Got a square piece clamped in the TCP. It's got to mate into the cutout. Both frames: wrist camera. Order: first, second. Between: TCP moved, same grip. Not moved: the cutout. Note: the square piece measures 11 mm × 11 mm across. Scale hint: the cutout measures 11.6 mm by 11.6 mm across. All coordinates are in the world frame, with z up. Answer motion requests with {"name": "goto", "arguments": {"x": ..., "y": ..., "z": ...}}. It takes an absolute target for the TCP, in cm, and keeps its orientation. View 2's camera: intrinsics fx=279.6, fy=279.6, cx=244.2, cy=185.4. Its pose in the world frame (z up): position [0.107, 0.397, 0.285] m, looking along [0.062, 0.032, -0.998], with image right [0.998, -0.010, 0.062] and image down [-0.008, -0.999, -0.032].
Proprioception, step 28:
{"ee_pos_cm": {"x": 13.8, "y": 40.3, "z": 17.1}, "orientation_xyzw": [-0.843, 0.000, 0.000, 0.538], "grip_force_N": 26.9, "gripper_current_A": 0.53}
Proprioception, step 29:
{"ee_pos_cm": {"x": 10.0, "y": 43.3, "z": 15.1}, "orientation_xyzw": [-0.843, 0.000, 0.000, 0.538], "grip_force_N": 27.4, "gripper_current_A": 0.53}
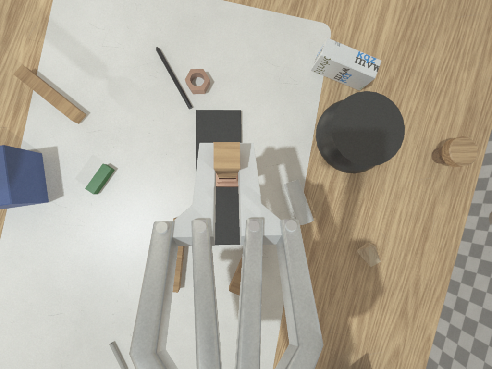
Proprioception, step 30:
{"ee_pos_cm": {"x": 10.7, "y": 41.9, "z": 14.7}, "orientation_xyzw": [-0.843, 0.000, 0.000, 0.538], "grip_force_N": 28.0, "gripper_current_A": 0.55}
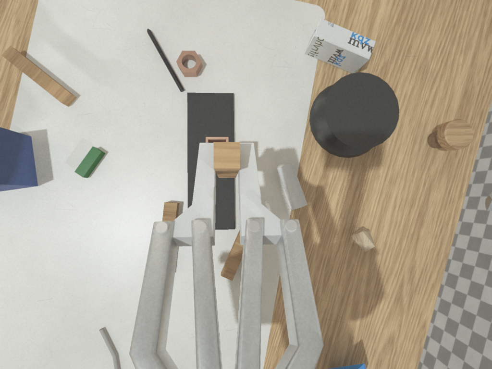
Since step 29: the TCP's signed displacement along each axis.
{"x": 0.7, "y": -1.4, "z": -0.4}
